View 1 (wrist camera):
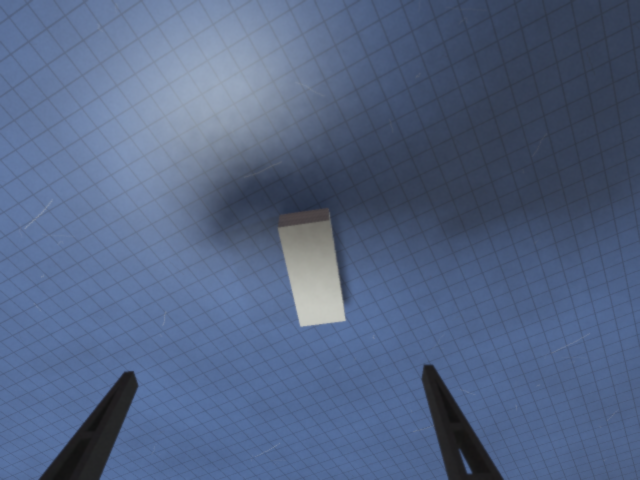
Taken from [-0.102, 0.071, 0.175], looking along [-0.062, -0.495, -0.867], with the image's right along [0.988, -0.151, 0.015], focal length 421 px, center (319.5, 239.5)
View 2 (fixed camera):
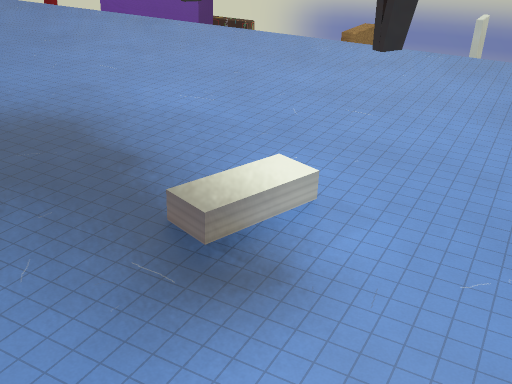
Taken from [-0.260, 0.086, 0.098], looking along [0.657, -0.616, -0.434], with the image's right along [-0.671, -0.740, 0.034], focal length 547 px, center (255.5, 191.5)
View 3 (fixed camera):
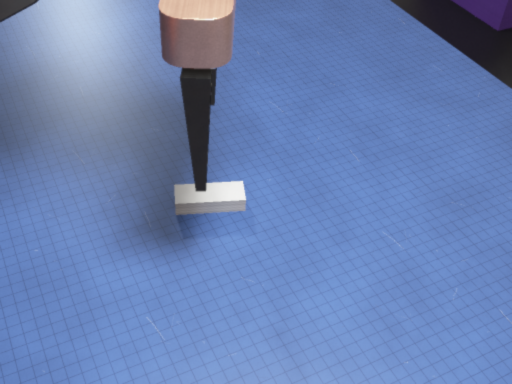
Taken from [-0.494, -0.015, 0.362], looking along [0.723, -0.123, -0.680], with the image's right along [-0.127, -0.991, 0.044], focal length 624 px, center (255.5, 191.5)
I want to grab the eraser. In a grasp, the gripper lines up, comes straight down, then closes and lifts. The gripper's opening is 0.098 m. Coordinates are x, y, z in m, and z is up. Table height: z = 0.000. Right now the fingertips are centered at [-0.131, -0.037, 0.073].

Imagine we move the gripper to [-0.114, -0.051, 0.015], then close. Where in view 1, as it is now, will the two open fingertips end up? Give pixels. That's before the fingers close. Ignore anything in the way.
[225, 298] and [431, 293]

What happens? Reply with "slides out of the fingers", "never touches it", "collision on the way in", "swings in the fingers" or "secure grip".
never touches it

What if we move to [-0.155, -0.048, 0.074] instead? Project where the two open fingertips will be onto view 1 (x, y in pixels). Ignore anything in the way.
[81, 409] and [356, 403]
